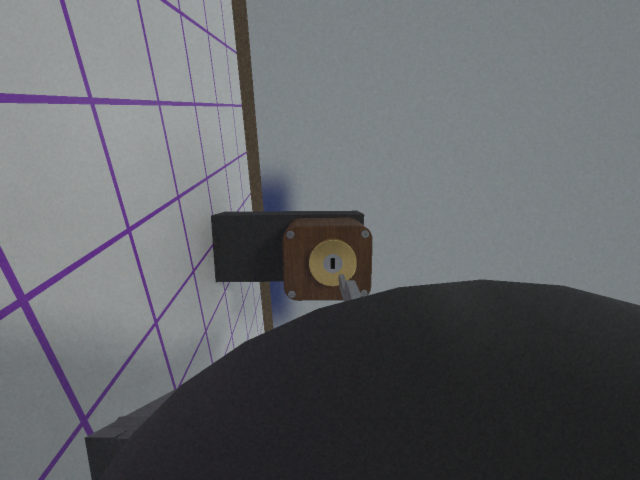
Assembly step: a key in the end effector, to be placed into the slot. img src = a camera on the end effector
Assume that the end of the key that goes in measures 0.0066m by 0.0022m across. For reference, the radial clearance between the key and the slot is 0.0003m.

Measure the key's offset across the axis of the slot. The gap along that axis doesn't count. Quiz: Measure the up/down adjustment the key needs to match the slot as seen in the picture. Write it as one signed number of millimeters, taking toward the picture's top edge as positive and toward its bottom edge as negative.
-4 mm
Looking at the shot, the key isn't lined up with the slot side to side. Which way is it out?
Right
